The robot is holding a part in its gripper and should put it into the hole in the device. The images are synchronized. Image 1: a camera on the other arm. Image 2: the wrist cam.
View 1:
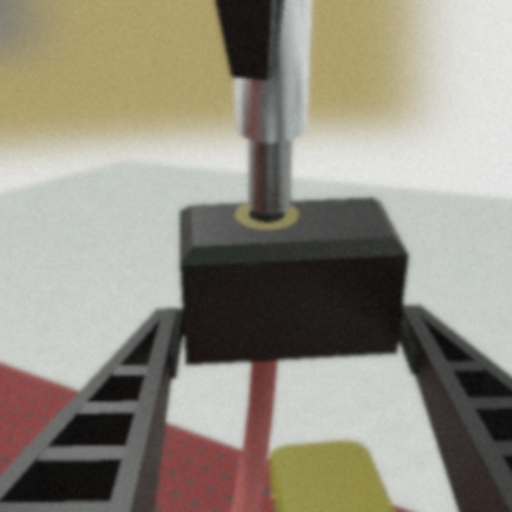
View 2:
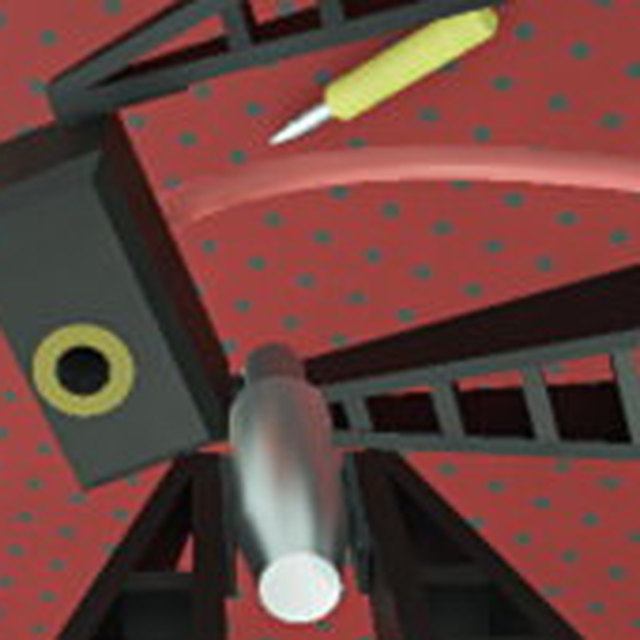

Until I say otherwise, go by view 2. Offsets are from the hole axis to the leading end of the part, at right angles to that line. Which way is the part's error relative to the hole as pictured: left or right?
Right
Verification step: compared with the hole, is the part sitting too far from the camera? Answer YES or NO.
NO
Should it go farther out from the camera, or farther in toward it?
Farther out from the camera, 6.1 mm.
